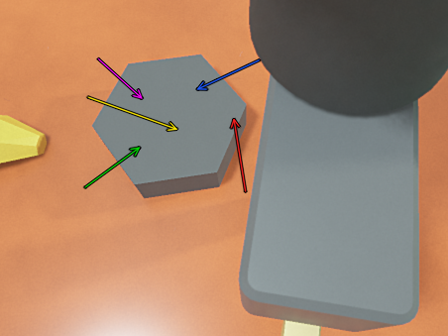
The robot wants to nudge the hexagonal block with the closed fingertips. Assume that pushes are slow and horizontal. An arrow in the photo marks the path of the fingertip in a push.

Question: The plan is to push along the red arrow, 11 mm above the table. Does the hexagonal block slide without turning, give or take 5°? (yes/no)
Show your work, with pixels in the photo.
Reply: The push goes from [245, 191] to [233, 119].
In the photo, it goes mostly up.
The center of mass is at [173, 124].
The push's line passes right of the center of mass.
Pushing up, right of the center of mass, turns it counterclockwise.
Answer: no
